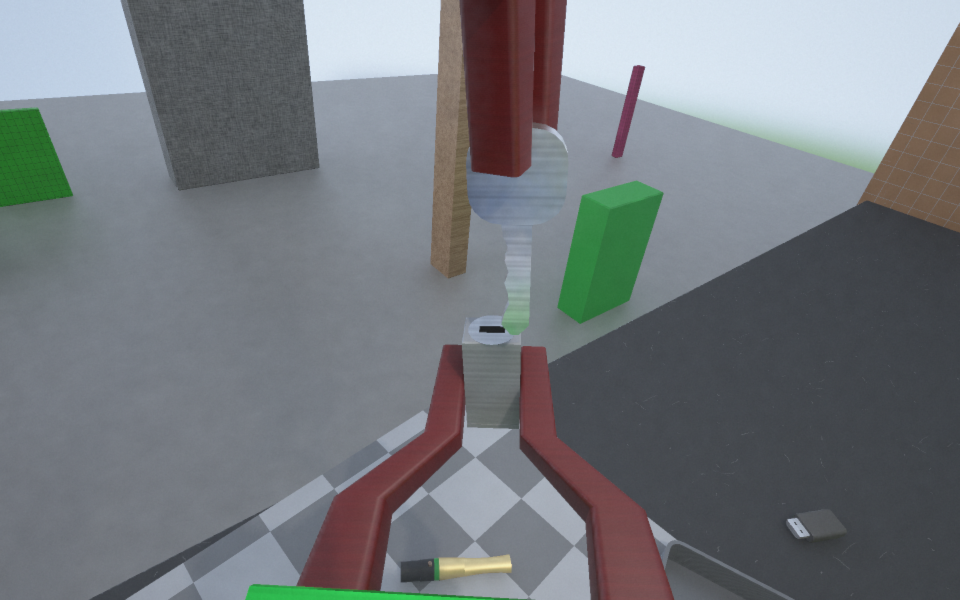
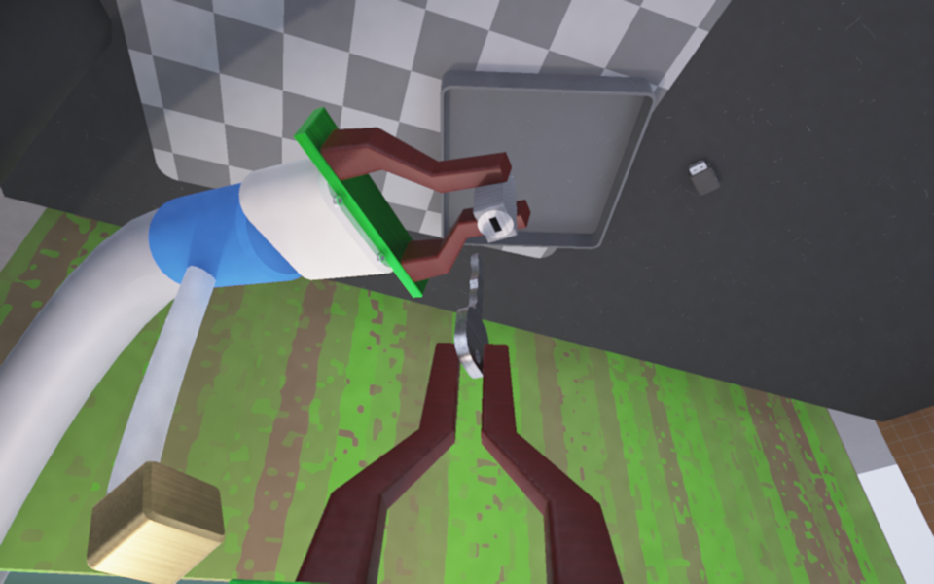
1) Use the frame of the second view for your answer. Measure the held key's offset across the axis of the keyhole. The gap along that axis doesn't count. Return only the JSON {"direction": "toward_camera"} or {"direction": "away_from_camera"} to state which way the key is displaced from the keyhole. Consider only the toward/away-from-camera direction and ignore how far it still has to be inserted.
{"direction": "away_from_camera"}

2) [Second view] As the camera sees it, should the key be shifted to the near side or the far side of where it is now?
the near side

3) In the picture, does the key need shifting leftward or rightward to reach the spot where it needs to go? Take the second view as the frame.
It needs shifting rightward.

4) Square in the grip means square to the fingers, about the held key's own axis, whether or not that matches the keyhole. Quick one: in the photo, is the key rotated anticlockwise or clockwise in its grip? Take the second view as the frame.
It's rotated anticlockwise in its grip.

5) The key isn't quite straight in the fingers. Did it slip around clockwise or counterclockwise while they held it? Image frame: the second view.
It slipped around counterclockwise, 20.4 degrees.

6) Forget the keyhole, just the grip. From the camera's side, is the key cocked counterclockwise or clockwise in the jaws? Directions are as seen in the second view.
counterclockwise
